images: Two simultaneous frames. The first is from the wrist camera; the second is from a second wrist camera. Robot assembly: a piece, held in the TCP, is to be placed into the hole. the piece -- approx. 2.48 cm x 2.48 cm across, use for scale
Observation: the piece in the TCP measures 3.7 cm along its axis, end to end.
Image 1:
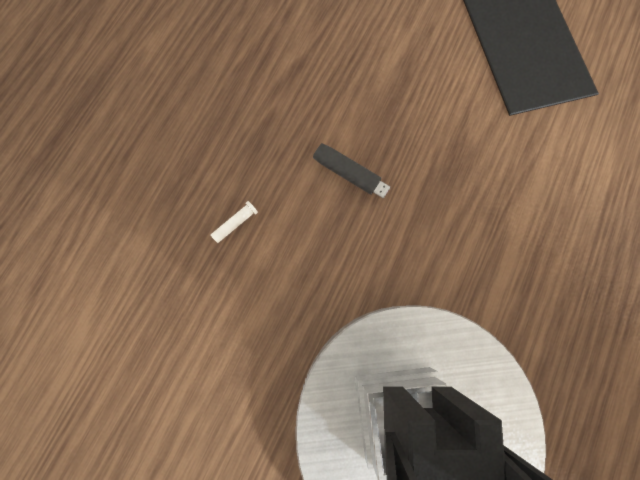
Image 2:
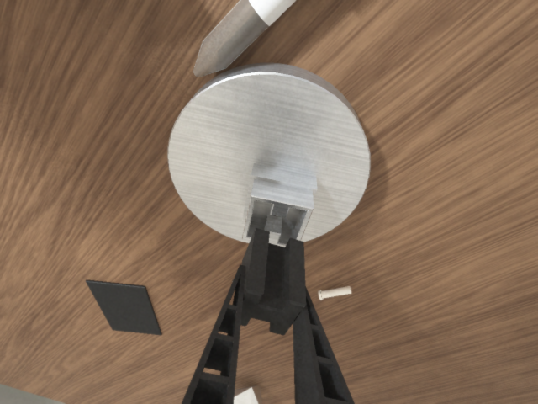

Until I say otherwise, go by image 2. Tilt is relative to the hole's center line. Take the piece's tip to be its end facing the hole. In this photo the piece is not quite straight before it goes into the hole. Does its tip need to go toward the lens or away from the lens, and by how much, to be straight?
Toward the lens, 2.2°
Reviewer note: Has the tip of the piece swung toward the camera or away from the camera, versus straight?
The tip has swung 2.2° away from the camera.
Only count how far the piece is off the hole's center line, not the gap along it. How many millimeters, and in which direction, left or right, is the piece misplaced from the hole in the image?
1 mm, left
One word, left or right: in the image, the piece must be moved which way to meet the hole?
right
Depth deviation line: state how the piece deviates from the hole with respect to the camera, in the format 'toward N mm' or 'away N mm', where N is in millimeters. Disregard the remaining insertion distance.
away 7 mm
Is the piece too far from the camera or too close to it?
Too far from the camera, by 7 mm.
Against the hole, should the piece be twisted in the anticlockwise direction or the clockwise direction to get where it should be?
anticlockwise
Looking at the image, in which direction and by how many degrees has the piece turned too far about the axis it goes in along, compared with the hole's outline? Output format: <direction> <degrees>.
clockwise 6.3
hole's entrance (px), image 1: x=413, y=431
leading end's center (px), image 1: x=418, y=422
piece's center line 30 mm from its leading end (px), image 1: x=449, y=461
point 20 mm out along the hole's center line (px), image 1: x=429, y=452
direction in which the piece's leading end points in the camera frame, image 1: [-0.01, 0.16, 0.99]
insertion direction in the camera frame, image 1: [0.00, 0.20, 0.98]
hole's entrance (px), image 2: x=275, y=225
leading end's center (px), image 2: x=271, y=250
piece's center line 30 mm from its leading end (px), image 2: x=267, y=301
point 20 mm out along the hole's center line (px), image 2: x=273, y=254
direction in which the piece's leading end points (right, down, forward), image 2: [0.07, -0.60, 0.80]
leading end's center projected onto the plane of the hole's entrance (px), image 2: x=273, y=233
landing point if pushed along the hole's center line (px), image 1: x=409, y=413
